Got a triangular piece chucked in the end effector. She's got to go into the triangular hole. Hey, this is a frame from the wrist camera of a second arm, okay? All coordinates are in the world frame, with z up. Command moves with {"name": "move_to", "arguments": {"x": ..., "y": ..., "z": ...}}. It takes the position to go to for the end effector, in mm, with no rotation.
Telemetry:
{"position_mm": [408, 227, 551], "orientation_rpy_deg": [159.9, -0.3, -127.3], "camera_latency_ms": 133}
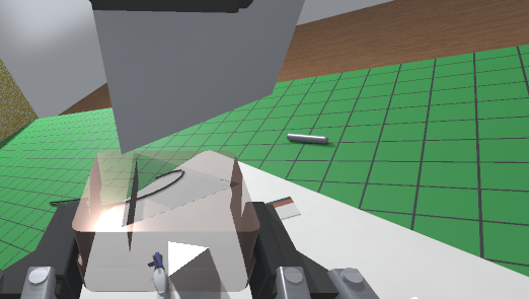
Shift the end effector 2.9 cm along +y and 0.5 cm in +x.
{"name": "move_to", "arguments": {"x": 413, "y": 256, "z": 551}}
